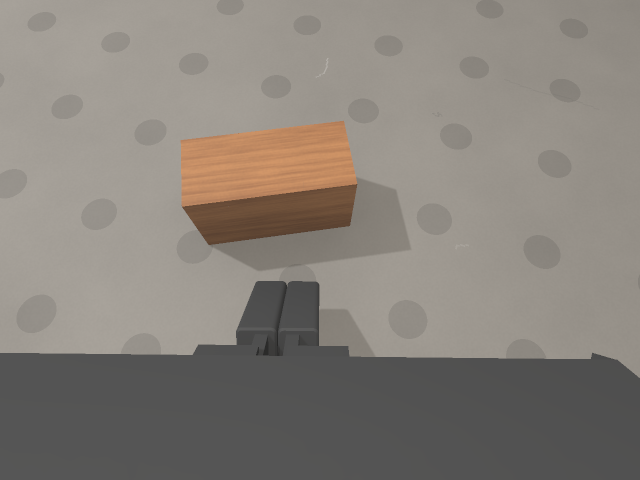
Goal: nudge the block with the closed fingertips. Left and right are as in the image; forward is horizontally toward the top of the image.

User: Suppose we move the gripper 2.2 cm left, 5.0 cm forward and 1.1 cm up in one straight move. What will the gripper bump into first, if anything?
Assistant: The block

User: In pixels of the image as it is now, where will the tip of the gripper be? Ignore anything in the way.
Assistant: (224, 152)

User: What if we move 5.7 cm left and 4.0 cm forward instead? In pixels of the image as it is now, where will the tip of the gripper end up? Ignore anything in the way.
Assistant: (129, 195)

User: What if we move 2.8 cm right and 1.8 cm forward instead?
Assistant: (373, 255)
